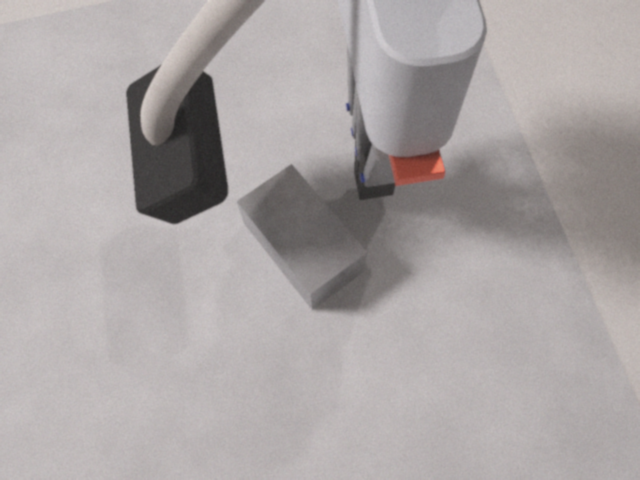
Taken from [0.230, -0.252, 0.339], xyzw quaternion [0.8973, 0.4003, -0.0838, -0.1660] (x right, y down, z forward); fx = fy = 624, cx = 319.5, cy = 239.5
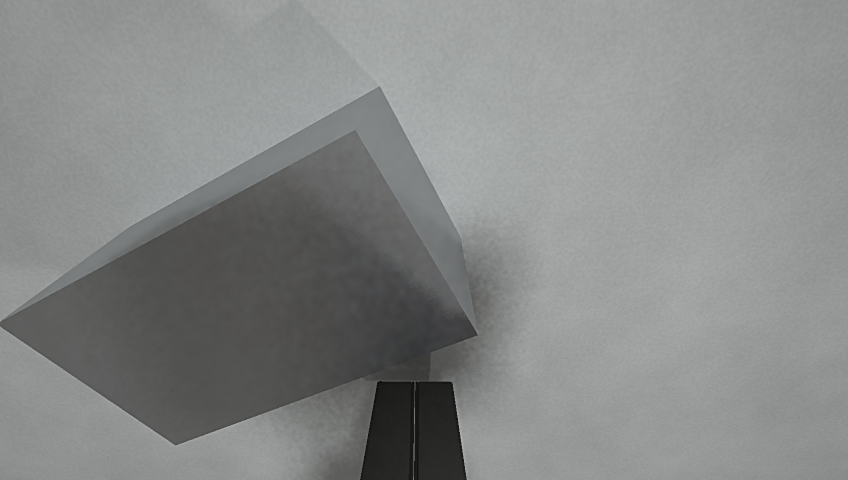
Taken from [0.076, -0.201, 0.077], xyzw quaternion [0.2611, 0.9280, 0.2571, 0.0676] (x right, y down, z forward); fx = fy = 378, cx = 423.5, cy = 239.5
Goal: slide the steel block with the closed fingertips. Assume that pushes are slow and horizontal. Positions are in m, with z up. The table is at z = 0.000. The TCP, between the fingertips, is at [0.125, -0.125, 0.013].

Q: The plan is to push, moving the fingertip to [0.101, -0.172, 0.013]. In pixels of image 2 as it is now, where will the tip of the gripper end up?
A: [389, 238]

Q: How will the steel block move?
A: It slides, and turns counterclockwise by about 35° (seen from above).
